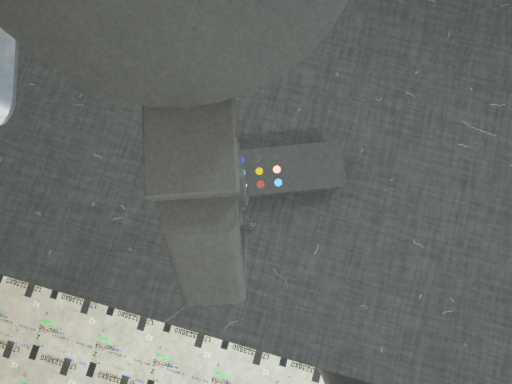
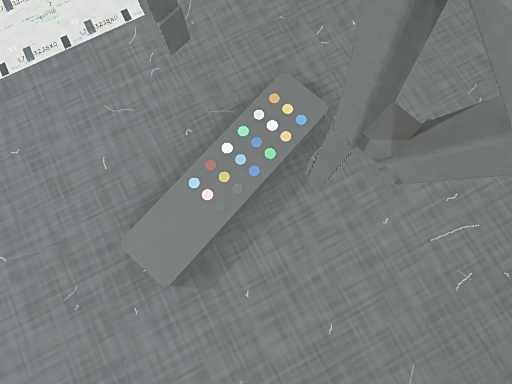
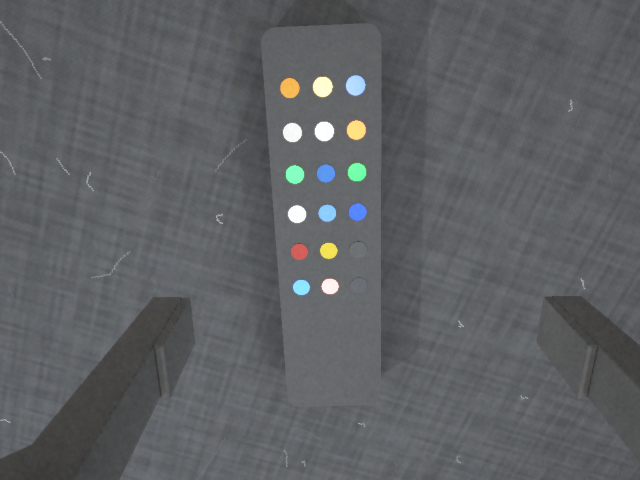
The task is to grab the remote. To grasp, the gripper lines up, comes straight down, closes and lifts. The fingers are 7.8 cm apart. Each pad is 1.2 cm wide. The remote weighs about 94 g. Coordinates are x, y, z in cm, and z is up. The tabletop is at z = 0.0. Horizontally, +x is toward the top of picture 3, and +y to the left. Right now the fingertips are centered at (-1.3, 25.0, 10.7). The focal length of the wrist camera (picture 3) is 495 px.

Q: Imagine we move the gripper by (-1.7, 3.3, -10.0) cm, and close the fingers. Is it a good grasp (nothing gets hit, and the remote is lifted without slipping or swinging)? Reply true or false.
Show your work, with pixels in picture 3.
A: Open fingertips: (178, 239) and (360, 239)
Their height above the table: 0.7 cm
Way in: a finger hits the remote at (364, 259).
Answer: false
